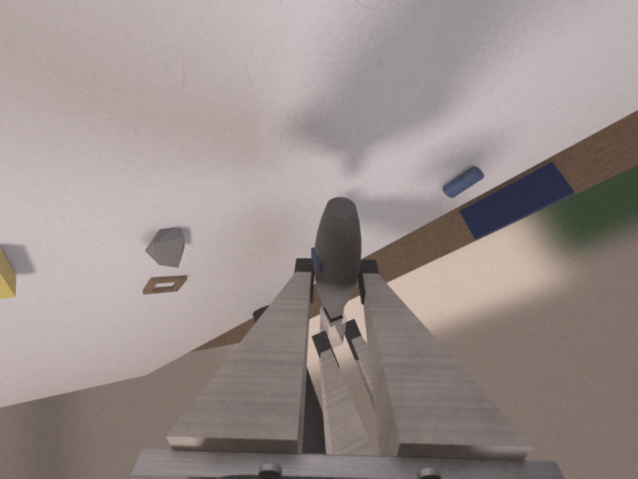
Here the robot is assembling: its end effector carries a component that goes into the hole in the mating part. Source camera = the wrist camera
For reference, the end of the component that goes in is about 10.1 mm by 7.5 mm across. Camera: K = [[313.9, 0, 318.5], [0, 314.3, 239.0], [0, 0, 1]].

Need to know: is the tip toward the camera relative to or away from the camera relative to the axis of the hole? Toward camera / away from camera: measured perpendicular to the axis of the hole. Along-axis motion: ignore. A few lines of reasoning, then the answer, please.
Tip at x=333, y=309, hole at x=333, y=312
Gap along the axis ≈ 21.6 mm
Pushed straight in, it lands at x=331, y=327
Its miss has a component of 15.1 px toward the camera
Scale that way ≈ 1.48 px/mm
Offset = 15.1 / 1.48 = 10.2 mm
Answer: Toward
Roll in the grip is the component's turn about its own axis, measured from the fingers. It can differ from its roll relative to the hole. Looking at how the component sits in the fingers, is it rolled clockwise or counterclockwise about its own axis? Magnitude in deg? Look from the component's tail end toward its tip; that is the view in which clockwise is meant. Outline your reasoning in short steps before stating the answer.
Across its tip, its midline runs from x=327, y=311 to x=338, y=307
Square in the fingers, that would run from x=326, y=309 to x=339, y=309
So it's rolled about 25° counterclockwise
Answer: Counterclockwise, 25°
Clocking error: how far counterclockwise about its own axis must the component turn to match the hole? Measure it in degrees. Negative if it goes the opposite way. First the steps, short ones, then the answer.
Across its tip, its midline runs from x=327, y=311 to x=338, y=307
Matched to the hole, that would run from x=327, y=311 to x=338, y=307
So it's rolled about 0°
Answer: 0
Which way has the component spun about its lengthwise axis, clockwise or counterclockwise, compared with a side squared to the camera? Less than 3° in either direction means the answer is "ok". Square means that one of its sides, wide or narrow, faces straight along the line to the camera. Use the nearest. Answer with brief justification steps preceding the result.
Across its tip, its midline runs from x=327, y=311 to x=338, y=307
Square to the camera, that would run from x=326, y=308 to x=339, y=309
So it's rolled about 29° counterclockwise
Answer: Counterclockwise
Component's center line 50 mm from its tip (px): x=337, y=250
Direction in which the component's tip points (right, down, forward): [-0.01, 0.67, 0.74]
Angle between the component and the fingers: 73°
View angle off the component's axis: 30°
